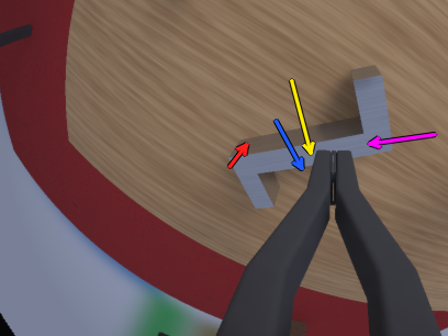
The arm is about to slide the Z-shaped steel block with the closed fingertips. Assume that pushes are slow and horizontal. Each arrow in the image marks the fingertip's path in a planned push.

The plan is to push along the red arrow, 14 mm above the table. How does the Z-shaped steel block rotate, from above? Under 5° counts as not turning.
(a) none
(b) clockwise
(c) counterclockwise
b

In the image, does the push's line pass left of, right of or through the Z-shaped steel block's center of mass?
Left of it

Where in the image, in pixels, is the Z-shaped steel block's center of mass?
(308, 145)

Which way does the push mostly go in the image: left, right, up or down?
up
